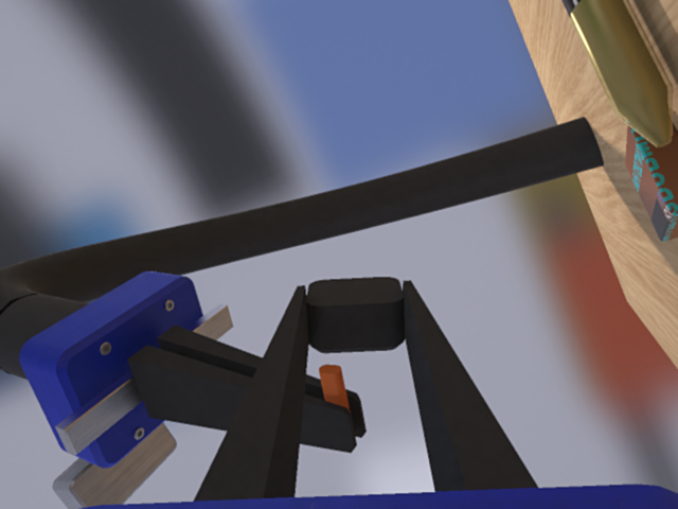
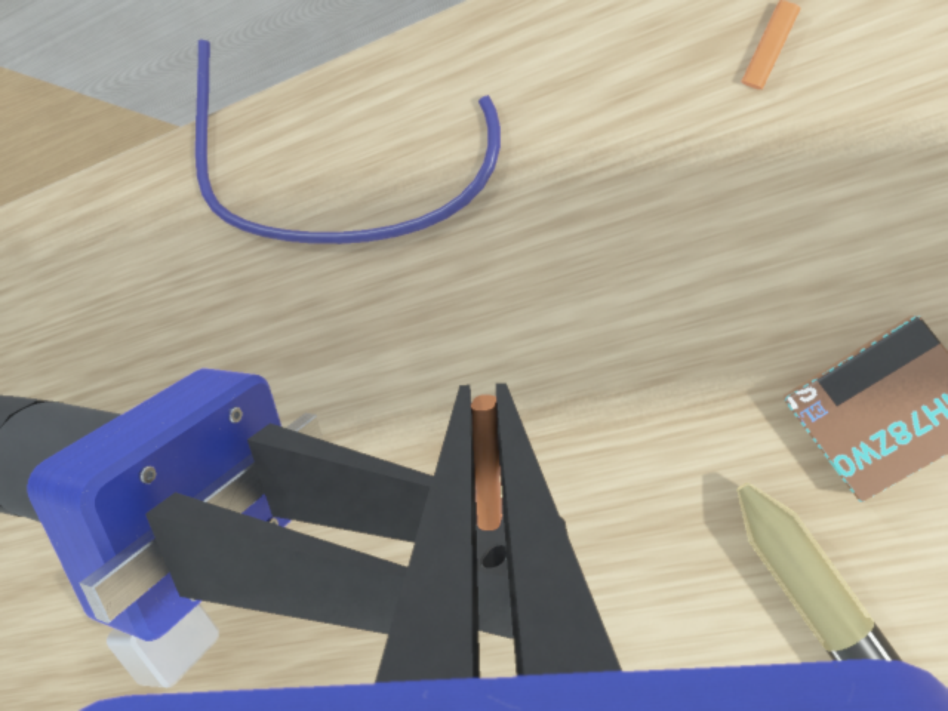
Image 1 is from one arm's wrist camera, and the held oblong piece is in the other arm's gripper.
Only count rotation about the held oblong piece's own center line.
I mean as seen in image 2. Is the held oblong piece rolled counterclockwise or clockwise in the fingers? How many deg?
11° clockwise

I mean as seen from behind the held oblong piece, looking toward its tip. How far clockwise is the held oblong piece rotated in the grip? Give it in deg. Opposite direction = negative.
11

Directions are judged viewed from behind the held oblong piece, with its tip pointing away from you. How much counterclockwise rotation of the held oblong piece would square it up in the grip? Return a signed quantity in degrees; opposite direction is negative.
11
